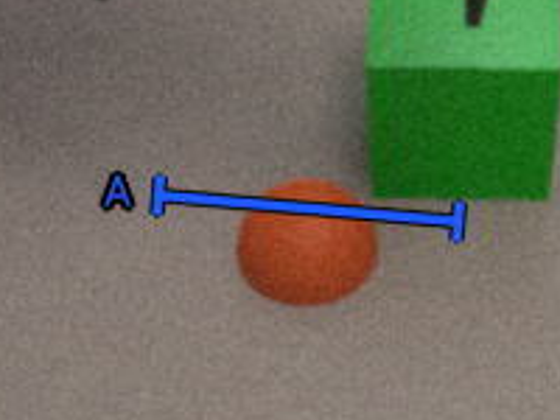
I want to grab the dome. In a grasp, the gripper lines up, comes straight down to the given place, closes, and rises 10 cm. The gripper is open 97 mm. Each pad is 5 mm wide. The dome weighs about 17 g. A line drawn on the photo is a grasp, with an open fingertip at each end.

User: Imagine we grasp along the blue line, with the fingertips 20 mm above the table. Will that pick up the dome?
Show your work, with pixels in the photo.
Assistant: Open fingertips: [158, 195] and [457, 221]
Way in: clear.
The fingers overlap it by 3 mm from their tips.
They meet a corner or a slope.
That's too steep for friction to hold.
Answer: No
